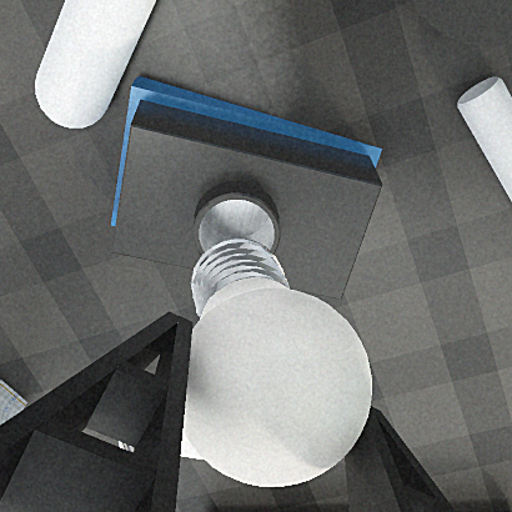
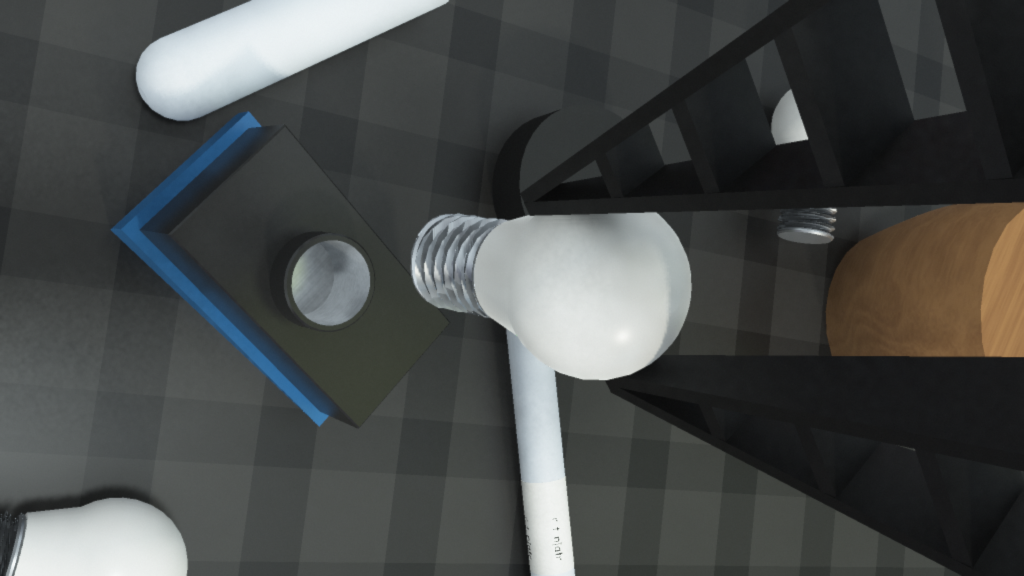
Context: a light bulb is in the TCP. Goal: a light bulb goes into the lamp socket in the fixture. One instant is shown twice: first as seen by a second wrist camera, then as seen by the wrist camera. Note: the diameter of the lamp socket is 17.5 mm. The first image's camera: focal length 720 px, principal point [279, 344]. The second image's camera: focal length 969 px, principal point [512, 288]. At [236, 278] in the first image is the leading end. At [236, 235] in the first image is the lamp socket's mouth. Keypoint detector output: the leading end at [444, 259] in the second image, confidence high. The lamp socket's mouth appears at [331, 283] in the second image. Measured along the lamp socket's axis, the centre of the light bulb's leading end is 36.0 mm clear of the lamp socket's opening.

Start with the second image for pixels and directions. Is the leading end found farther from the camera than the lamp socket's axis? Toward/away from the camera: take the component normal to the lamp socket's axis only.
Yes

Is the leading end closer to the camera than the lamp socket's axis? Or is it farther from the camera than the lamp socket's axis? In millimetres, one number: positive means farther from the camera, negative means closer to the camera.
3

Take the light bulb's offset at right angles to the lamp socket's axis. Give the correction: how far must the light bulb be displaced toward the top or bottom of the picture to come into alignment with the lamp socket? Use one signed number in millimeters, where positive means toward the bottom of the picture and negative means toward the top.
+8 mm

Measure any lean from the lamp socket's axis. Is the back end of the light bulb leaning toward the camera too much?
No

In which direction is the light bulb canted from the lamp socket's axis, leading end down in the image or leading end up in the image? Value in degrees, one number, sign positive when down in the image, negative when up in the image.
-1

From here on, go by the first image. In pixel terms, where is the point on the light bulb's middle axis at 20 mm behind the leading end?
[254, 333]

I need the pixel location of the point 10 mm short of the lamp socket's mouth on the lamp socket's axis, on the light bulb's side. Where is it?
[236, 254]

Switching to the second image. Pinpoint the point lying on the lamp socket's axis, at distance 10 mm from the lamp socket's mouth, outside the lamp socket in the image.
[354, 287]

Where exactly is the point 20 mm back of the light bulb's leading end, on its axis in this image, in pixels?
[525, 273]

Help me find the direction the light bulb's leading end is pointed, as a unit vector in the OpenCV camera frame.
[-0.70, -0.13, 0.70]

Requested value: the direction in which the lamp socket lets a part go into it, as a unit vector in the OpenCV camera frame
[-0.59, -0.09, 0.80]

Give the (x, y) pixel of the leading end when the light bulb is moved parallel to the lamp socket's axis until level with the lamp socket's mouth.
[351, 248]

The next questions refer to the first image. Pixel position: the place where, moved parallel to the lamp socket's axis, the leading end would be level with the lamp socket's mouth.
[235, 201]

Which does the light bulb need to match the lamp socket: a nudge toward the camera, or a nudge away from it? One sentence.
It needs a nudge away from the camera.
